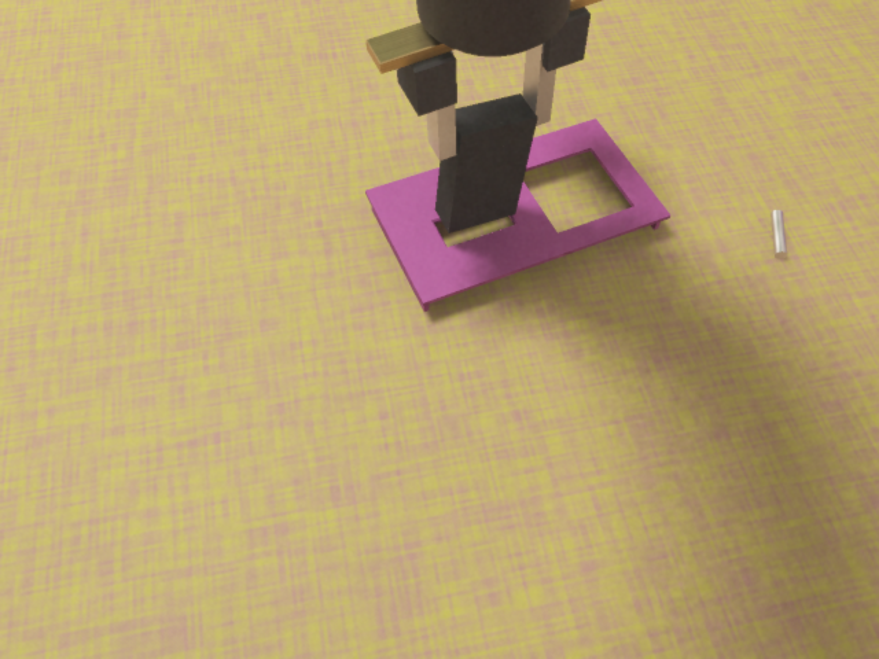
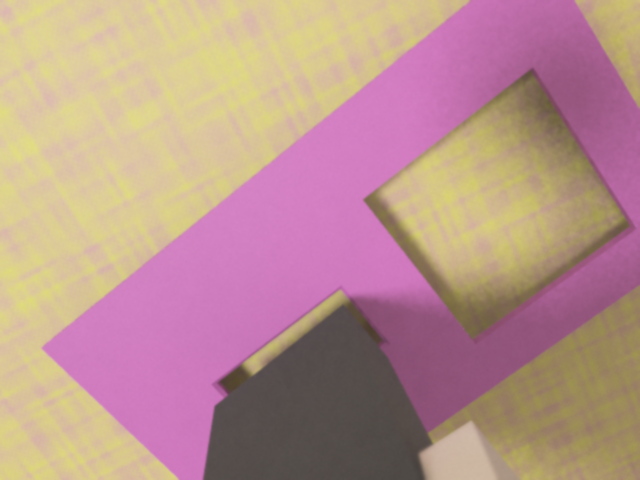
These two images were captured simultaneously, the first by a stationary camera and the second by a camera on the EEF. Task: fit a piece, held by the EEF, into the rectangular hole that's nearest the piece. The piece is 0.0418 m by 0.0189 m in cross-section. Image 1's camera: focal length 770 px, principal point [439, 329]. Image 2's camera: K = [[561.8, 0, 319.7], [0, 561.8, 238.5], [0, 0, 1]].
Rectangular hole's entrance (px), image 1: [474, 222]
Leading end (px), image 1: [475, 212]
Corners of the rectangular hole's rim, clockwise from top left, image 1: [433, 221], [500, 199], [515, 223], [447, 246]
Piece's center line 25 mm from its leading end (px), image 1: [480, 180]
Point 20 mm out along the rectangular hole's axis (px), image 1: [476, 198]
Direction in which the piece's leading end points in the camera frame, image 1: [-0.08, 0.56, 0.83]
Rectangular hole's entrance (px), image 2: [300, 364]
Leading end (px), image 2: [301, 381]
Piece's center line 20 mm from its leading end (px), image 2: [308, 423]
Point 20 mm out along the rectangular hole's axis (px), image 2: [302, 405]
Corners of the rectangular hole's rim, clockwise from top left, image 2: [216, 384], [340, 290], [385, 344], [263, 433]
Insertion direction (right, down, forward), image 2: [-0.05, -0.27, 0.96]
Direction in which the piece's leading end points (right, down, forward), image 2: [-0.10, -0.22, 0.97]
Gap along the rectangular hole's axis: 8.9 mm
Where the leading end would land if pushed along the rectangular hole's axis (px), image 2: [300, 364]
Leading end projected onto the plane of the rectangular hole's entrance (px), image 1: [474, 222]

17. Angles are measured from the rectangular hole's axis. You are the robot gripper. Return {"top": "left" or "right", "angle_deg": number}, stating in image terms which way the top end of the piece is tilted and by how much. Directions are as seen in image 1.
{"top": "right", "angle_deg": 3}

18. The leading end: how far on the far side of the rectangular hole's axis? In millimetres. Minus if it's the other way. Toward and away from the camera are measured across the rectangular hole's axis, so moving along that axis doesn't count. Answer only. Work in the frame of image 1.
0.0

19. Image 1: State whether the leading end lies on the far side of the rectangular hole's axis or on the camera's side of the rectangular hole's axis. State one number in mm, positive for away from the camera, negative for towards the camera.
0.0

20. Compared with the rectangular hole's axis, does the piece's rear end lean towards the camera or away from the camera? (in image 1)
Away

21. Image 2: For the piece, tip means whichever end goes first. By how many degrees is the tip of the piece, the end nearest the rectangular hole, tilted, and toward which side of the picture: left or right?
3° to the left

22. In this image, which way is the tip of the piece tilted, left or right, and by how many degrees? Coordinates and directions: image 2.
Left, 3 degrees
